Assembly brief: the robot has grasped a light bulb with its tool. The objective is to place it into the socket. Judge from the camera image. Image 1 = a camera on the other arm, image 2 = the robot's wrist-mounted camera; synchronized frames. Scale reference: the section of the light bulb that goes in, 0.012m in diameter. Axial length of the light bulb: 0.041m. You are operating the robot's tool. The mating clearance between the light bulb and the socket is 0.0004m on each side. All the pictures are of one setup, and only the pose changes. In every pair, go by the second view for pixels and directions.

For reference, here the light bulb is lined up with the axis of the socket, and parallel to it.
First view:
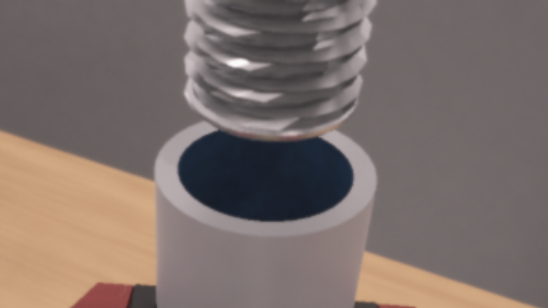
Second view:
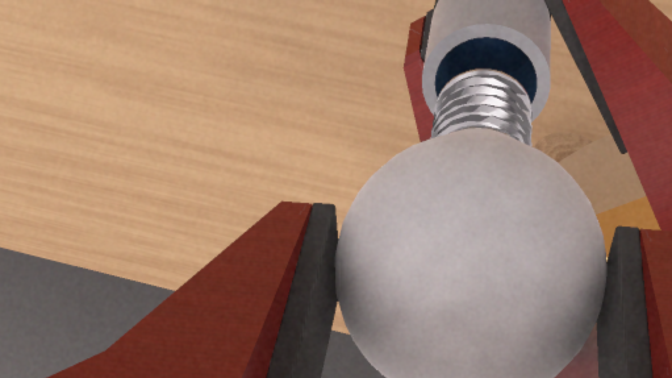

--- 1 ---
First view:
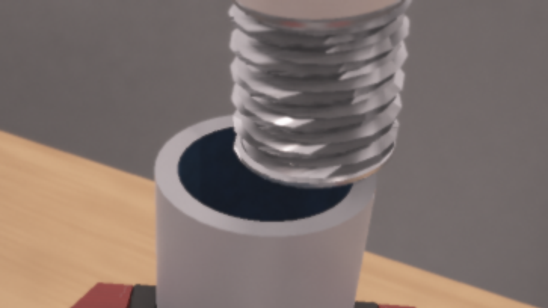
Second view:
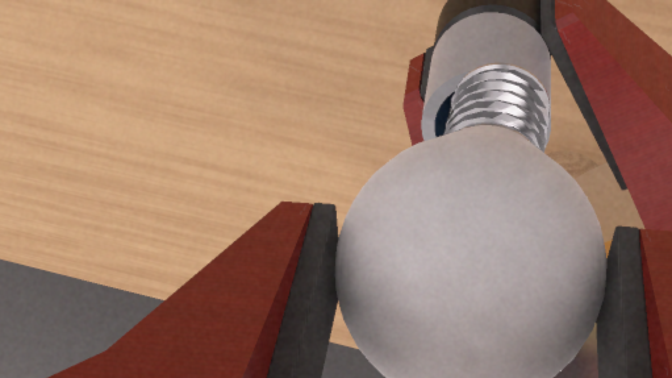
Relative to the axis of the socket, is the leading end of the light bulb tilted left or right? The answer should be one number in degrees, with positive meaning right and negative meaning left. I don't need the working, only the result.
4
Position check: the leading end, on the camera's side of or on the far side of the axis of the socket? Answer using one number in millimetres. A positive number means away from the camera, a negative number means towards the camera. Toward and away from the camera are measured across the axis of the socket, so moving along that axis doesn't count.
-3.9
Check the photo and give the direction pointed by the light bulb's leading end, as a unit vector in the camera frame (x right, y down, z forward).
[0.18, -0.80, 0.57]

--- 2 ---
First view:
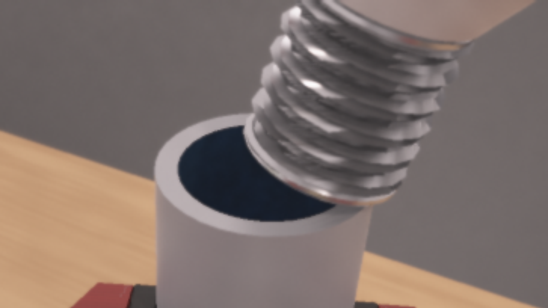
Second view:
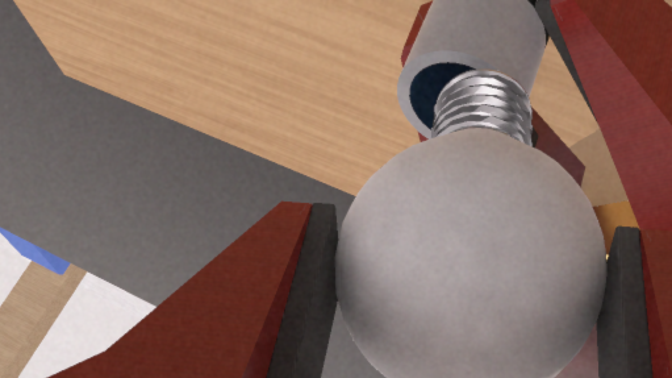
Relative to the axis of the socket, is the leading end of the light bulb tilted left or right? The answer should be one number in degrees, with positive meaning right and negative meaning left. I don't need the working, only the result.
-9
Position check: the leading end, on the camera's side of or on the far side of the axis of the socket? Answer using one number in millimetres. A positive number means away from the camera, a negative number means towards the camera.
-2.2
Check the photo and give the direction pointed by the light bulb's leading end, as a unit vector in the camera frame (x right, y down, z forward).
[0.10, -0.79, 0.61]

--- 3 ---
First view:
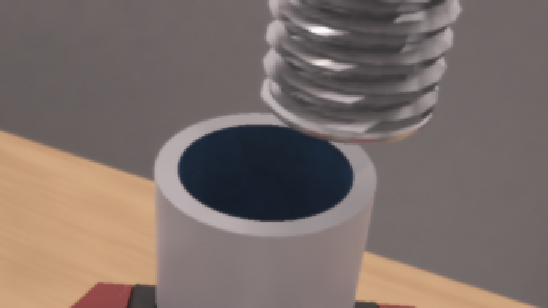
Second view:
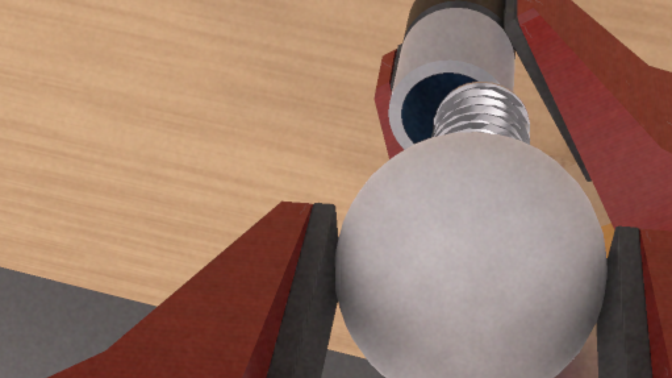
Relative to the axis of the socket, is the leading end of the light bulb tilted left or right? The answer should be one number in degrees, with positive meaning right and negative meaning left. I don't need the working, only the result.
0
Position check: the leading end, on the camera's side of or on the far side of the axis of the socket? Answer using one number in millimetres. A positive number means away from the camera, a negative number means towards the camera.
-3.1
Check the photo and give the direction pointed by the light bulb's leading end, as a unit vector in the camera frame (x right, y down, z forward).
[0.10, -0.74, 0.66]
